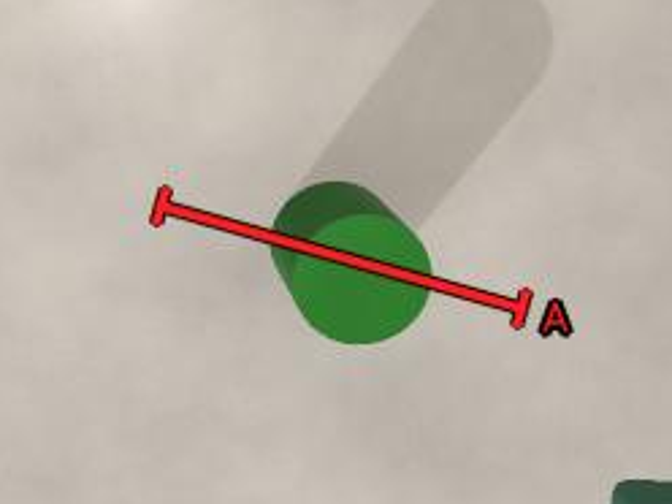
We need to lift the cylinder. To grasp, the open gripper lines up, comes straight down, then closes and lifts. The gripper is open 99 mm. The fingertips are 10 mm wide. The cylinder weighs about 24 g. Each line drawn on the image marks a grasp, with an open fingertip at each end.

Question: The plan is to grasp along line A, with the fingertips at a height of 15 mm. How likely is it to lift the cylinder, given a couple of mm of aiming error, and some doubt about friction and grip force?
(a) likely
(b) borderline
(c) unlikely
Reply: a
